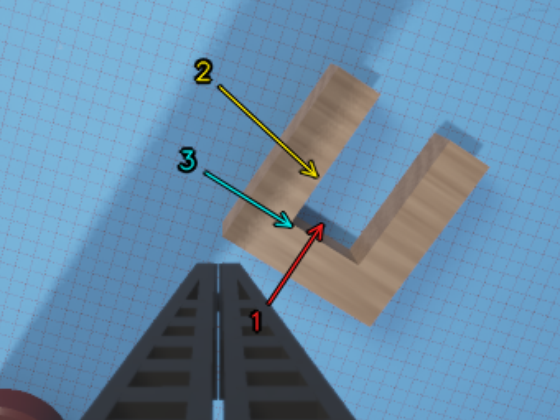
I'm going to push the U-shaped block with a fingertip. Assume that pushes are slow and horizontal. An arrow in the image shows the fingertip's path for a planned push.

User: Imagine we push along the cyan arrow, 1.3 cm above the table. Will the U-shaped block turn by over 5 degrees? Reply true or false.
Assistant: true
